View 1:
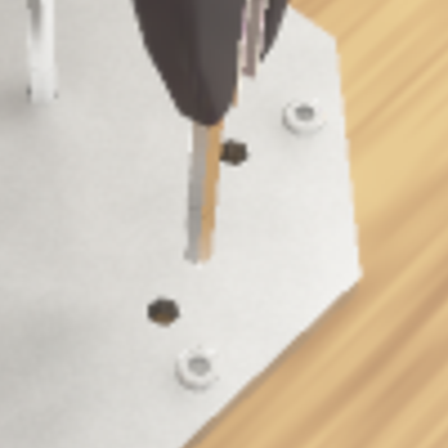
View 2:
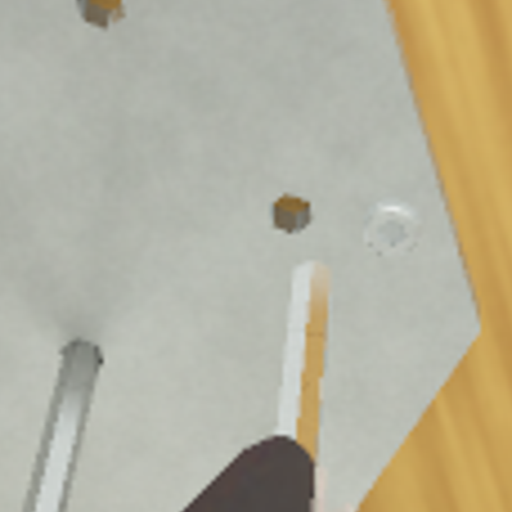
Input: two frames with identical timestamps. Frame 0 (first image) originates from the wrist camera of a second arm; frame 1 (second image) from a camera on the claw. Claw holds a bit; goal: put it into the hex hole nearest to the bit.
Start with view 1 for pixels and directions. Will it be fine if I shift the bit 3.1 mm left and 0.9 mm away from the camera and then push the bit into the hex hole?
Not yet. Roll the bit 9° counterclockwise, as seen from its tail end. Then make that move, and guide it straight in.
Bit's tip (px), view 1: (197, 253)
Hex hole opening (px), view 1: (163, 311)
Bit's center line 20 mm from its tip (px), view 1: (206, 135)
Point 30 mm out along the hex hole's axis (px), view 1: (172, 145)
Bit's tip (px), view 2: (313, 275)
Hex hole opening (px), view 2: (290, 214)
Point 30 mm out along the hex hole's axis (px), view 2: (266, 425)
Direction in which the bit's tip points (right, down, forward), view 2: [-0.04, -0.61, 0.79]
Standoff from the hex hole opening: 13.0 mm
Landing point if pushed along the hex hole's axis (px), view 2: (320, 192)
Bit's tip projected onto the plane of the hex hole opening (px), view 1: (192, 320)

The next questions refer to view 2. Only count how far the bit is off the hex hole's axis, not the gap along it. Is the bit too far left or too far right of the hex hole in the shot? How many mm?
Right, 2.2 mm
